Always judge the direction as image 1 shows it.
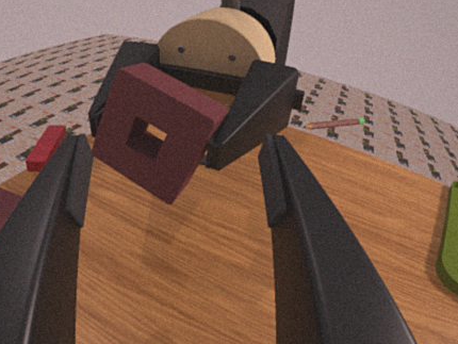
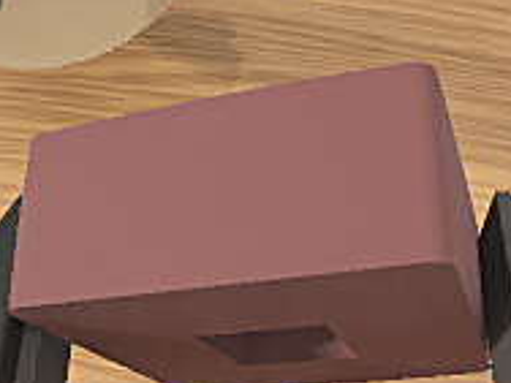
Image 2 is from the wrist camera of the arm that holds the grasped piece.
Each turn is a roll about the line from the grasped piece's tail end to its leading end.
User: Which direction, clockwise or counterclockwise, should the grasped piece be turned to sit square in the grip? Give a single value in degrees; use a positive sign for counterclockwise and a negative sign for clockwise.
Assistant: 19

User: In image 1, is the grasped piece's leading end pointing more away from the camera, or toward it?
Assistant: Toward

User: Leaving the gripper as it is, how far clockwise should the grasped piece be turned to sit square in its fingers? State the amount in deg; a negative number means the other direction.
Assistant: -19
